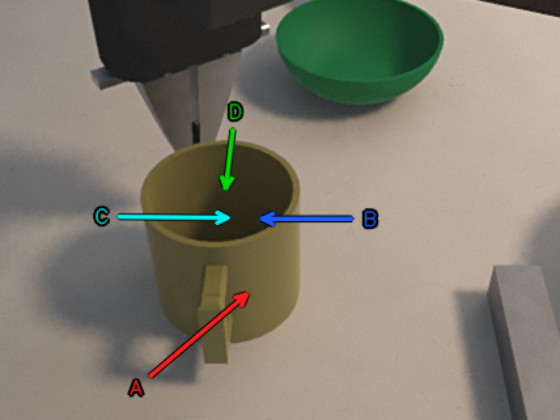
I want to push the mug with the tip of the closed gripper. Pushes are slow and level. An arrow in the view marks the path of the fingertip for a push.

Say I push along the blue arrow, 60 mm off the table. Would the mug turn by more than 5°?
No.
